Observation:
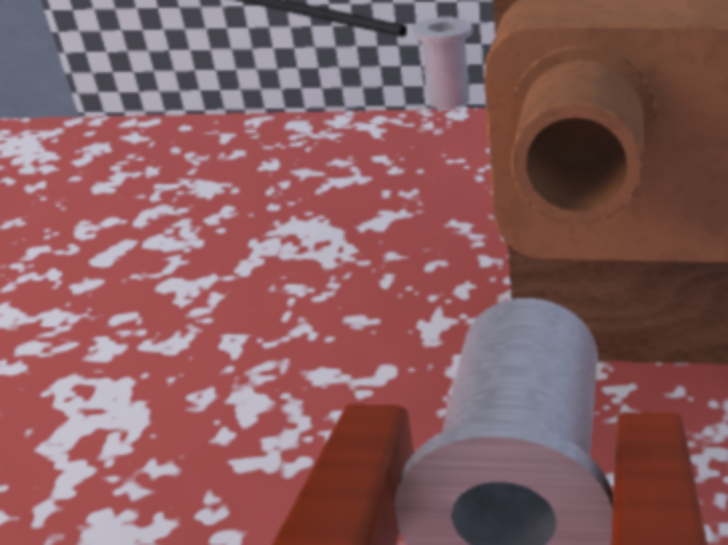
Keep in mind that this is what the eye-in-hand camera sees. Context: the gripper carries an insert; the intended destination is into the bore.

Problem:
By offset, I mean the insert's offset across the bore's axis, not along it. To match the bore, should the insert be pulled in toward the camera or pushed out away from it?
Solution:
Pushed out

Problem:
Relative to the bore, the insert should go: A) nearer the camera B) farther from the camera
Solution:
B

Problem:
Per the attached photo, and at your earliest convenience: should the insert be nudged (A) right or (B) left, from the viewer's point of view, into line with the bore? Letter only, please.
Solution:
A

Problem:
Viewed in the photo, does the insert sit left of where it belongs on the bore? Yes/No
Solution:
Yes

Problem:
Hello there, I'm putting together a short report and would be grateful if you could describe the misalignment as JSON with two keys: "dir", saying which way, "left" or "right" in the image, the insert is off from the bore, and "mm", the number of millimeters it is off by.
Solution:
{"dir": "left", "mm": 2.3}
